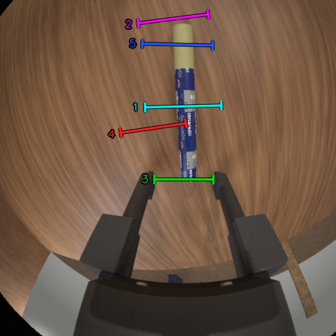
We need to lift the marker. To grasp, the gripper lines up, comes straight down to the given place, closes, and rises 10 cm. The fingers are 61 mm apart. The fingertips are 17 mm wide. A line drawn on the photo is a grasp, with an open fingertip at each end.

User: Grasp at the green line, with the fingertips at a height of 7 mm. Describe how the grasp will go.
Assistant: It's held firmly, and lifts cleanly.
